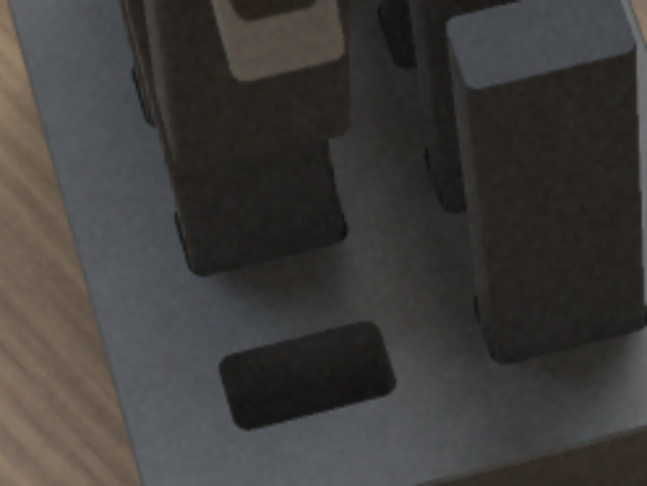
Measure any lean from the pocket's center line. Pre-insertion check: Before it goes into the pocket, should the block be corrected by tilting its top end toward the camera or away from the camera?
Its top end should be tilted 16° away from the camera.
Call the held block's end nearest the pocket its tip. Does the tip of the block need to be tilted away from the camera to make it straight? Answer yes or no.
no
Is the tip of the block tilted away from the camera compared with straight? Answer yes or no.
yes
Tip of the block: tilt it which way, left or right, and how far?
3° to the right
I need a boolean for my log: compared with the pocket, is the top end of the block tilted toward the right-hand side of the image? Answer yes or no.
yes
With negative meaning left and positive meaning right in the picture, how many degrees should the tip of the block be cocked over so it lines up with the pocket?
3°
